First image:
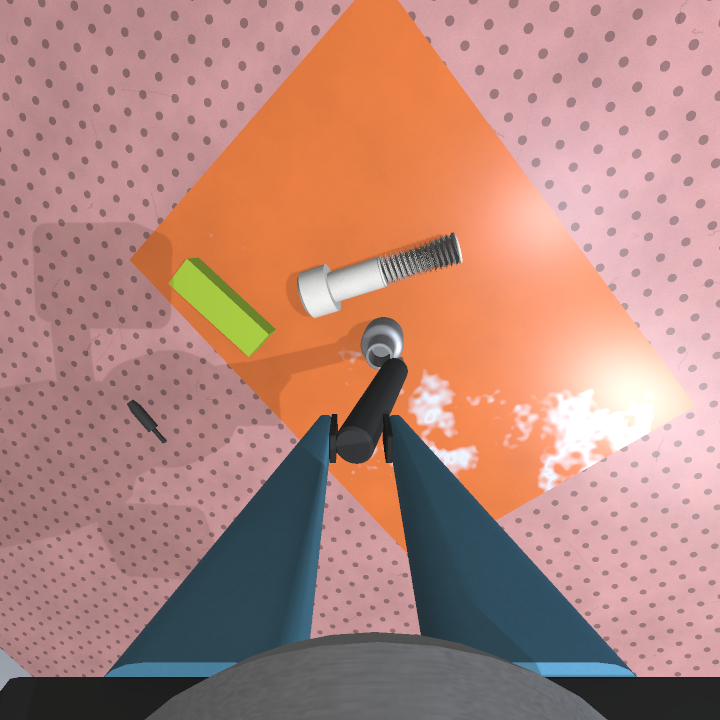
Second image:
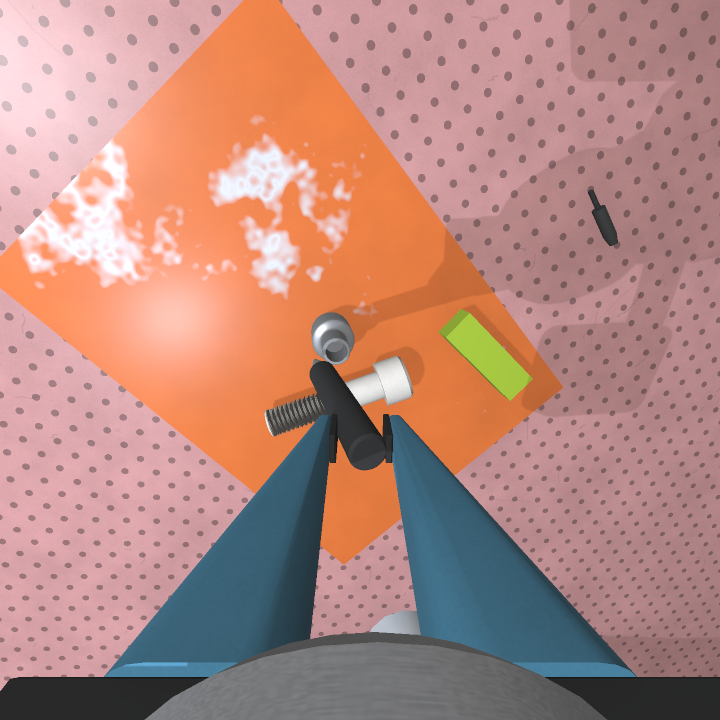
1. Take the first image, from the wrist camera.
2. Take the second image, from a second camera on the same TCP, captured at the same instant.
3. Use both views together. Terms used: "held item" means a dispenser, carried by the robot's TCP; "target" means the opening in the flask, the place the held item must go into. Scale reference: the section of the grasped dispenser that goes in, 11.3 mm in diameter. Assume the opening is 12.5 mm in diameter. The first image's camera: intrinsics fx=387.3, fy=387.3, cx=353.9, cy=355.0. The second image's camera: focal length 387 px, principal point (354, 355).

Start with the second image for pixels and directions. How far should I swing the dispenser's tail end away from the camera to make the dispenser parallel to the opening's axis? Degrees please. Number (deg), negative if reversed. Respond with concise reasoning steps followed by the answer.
If it were straight, the dispenser would be seen about 18° from end-on
It's seen about 20° from end-on
Its tail end leans 20 - 18 = 2° away from the camera, so its leading end points toward the camera
=> -2
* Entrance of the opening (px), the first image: (379, 356)
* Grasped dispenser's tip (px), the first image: (401, 358)
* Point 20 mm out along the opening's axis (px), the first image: (377, 367)
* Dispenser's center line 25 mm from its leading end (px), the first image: (393, 373)
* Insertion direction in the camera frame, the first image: [0.12, -0.29, 0.95]
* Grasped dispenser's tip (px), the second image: (315, 360)
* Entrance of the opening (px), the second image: (336, 351)
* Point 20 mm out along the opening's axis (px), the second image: (339, 362)
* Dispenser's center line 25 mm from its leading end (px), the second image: (323, 375)
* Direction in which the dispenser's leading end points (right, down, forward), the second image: [-0.27, -0.29, 0.92]
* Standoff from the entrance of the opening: 8.9 mm
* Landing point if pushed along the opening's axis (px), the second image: (314, 356)
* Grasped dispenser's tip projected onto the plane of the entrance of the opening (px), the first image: (401, 354)
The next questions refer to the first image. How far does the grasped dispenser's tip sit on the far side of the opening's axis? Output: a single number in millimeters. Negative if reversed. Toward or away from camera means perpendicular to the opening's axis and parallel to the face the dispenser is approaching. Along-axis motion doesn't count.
-3.2
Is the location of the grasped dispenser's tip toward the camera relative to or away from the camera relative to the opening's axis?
Toward
